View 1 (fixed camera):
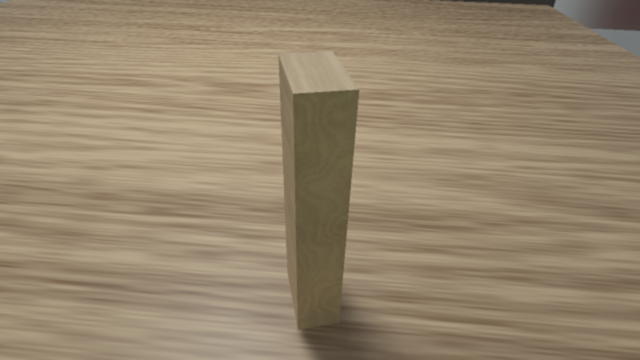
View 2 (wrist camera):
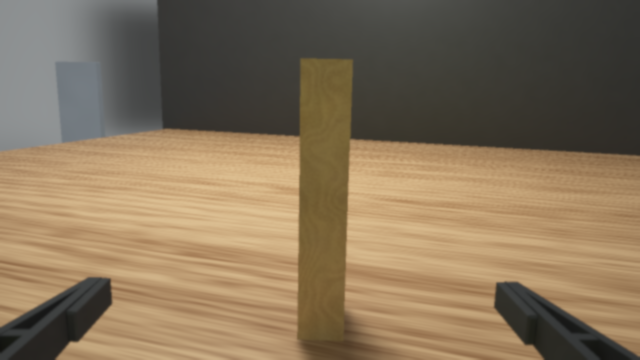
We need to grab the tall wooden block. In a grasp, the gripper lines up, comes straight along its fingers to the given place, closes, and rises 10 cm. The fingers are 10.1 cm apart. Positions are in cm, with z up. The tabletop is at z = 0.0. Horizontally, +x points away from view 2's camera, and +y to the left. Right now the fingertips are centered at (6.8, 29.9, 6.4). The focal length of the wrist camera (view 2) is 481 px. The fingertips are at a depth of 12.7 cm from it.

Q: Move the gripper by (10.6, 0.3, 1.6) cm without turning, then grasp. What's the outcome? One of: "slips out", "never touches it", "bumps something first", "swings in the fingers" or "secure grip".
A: secure grip

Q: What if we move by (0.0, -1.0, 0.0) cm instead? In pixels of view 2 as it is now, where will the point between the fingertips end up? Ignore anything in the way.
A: (343, 293)
